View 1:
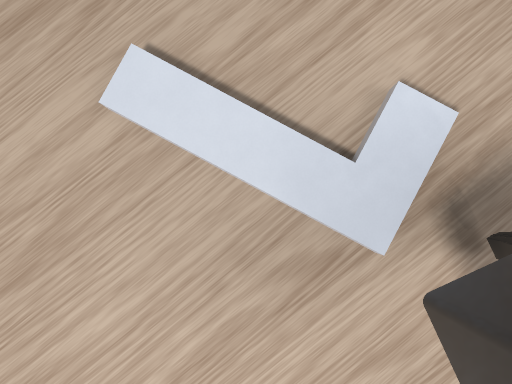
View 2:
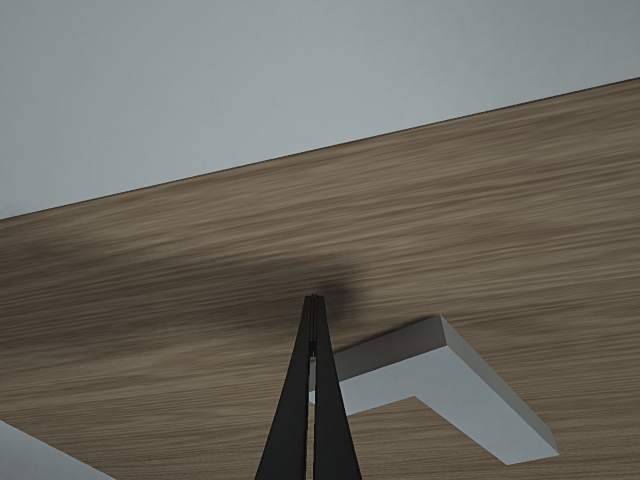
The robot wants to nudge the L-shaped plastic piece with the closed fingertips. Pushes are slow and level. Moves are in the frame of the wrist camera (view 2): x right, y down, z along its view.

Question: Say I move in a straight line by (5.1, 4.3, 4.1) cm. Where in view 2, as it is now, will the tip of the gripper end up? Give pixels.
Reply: (430, 385)

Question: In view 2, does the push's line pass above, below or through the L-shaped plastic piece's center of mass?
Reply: Through it

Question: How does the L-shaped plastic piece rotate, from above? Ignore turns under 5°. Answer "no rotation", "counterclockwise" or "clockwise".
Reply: no rotation

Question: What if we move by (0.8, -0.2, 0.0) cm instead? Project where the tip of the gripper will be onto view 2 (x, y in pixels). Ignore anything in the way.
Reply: (338, 297)

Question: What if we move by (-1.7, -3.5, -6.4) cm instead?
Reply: (220, 169)
